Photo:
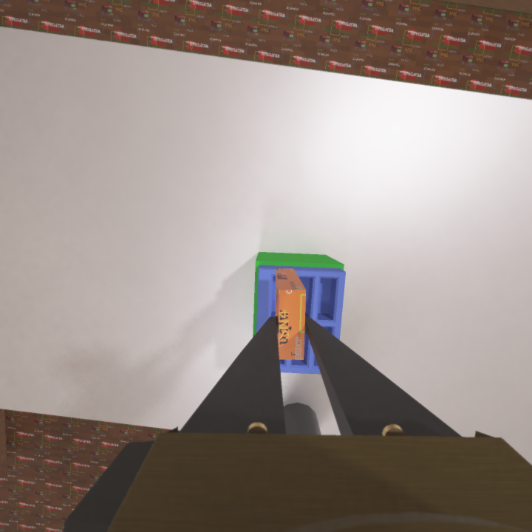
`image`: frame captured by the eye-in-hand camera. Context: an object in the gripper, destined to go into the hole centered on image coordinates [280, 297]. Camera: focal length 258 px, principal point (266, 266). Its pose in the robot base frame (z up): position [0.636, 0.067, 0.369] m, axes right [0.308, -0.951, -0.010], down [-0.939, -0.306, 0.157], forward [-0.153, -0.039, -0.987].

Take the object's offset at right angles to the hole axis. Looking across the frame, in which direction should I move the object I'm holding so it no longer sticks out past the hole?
To the left.
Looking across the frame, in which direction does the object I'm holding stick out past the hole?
To the right.
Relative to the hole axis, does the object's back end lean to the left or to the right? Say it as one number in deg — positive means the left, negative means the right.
0
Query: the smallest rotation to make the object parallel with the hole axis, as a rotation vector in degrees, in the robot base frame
[0, 0, 0]
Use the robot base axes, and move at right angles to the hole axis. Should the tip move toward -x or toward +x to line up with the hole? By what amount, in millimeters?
-x, 14.9 mm
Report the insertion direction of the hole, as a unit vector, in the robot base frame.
[0.00, 0.00, -1.00]
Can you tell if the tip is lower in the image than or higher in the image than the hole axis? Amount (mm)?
Higher, 15.1 mm
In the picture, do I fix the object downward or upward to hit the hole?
Fix it downward in the picture.
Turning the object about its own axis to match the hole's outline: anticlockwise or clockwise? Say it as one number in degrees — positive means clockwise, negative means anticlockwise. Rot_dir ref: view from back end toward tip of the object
+2
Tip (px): (284, 292)
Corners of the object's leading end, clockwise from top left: (275, 268), (293, 268), (292, 316), (275, 316)
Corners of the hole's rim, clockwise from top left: (273, 276), (289, 276), (287, 319), (271, 318)
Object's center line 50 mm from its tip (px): (288, 311)
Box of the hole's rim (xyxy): [271, 276, 289, 319]
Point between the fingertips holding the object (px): (289, 319)
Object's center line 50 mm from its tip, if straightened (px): (288, 311)
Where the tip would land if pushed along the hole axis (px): (282, 283)
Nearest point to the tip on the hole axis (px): (282, 309)
